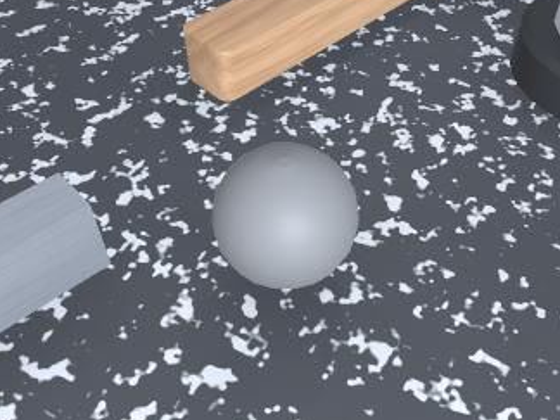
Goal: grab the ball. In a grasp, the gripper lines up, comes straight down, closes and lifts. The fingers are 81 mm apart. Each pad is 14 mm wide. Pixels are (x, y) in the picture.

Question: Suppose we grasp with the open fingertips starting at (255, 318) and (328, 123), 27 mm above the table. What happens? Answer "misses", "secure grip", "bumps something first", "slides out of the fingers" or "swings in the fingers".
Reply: secure grip
